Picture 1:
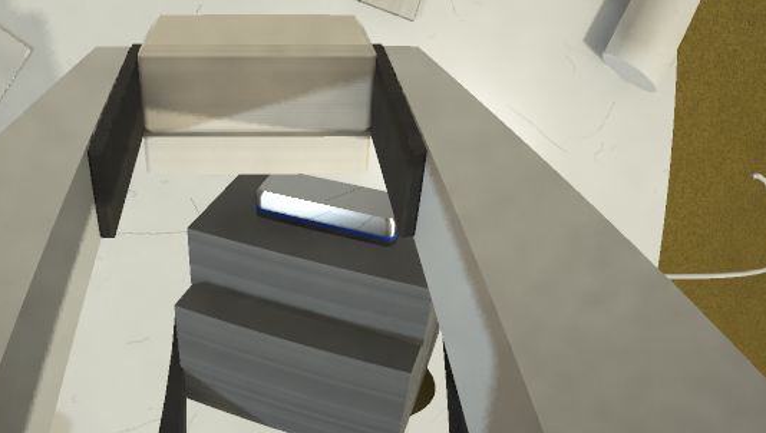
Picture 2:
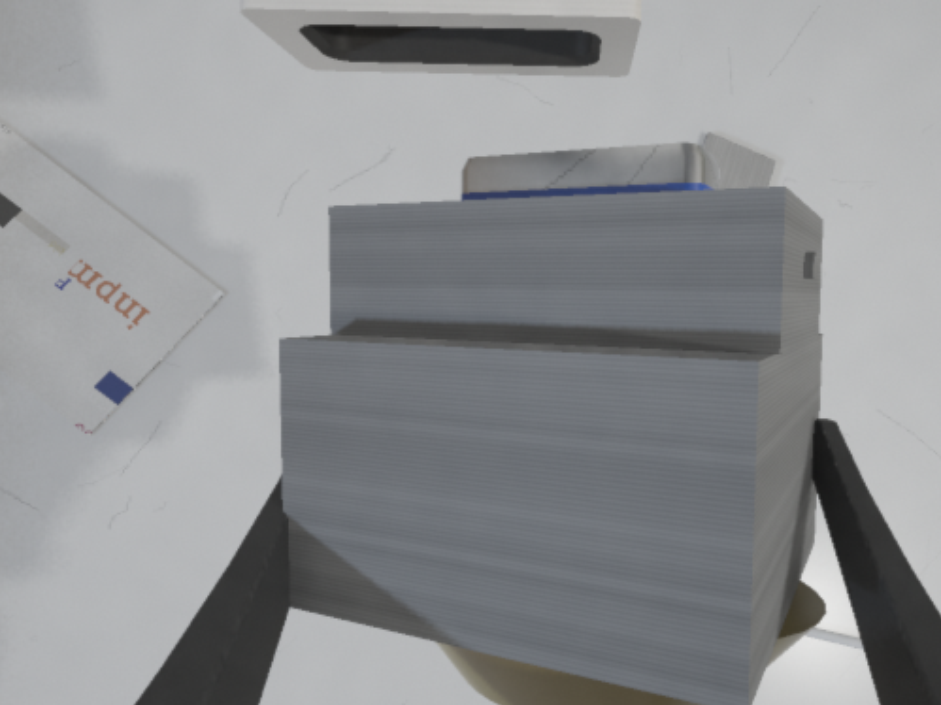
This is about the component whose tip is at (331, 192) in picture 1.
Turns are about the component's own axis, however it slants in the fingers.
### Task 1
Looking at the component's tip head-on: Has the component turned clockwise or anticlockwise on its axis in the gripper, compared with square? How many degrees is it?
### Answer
Clockwise, 25°

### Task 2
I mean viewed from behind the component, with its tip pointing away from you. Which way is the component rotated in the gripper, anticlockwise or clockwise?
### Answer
Anticlockwise

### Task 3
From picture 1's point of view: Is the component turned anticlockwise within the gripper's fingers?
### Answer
No

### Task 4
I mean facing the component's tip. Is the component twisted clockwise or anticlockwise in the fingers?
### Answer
Clockwise
